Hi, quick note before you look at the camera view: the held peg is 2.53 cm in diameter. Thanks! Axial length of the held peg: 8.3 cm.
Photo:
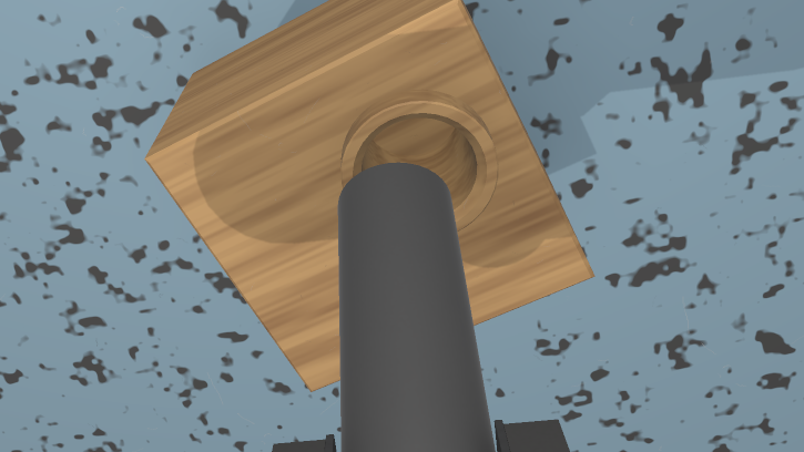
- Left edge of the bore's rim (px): [361, 181]
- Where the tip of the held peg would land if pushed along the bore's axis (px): [393, 194]
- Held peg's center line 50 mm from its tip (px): [412, 402]

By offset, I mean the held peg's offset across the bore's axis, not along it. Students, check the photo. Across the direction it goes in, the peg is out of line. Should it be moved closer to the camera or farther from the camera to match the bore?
Closer

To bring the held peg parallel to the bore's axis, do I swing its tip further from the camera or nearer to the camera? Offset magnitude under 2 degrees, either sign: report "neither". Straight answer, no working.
Further

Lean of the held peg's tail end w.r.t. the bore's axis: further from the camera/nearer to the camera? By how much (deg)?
Further, 14 degrees
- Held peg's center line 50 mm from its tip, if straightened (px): [406, 351]
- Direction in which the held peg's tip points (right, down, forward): [-0.01, -0.64, 0.77]
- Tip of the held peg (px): [394, 205]
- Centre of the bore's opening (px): [419, 174]

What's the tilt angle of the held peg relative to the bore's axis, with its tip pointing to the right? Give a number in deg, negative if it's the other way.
0
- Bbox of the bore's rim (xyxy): [361, 121, 478, 225]
